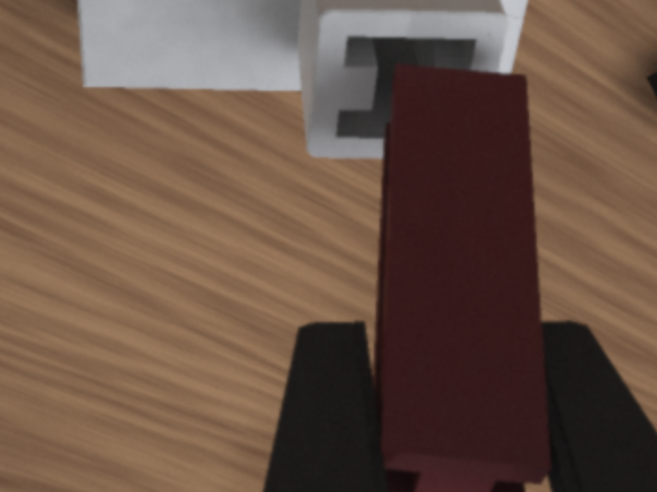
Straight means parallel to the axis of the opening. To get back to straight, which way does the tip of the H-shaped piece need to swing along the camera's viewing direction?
Away from the camera

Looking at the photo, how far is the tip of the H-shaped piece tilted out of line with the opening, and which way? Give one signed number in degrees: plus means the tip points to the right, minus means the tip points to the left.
11°

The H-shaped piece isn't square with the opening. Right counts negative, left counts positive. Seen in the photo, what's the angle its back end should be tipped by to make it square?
-11°

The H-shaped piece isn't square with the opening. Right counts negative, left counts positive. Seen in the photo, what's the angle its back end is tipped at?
11°

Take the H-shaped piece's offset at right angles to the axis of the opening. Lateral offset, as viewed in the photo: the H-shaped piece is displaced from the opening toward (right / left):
Right

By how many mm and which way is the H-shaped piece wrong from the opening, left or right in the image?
7 mm right

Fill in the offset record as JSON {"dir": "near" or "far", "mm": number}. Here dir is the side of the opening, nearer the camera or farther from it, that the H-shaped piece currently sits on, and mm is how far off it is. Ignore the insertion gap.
{"dir": "far", "mm": 3}

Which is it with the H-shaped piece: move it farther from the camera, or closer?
Move it closer to the camera, 3 mm.
